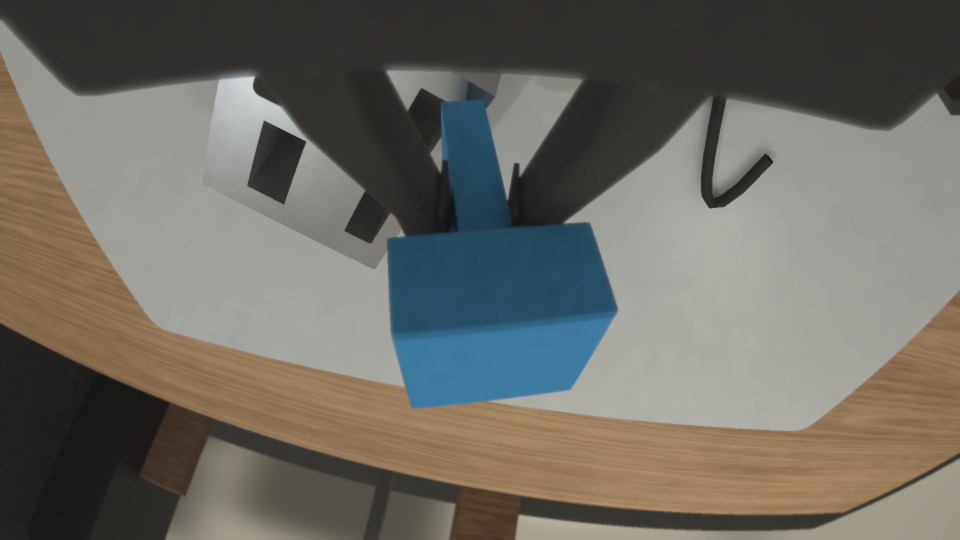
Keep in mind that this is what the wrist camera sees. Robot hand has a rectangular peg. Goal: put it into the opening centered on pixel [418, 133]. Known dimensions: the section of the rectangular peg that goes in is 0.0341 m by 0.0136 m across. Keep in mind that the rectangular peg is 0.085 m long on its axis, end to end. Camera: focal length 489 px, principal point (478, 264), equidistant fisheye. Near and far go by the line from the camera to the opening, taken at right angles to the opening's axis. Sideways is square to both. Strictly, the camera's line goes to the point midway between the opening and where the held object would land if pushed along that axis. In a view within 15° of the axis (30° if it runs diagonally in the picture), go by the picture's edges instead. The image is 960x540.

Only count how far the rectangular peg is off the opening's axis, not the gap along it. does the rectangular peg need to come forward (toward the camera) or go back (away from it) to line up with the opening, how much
back, 9.3 mm

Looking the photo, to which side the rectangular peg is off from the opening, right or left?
Right

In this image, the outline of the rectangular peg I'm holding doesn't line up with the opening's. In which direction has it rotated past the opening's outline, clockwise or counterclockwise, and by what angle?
Counterclockwise, 28°.

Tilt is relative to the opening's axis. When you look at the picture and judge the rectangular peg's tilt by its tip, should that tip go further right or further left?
The tip should go further right.
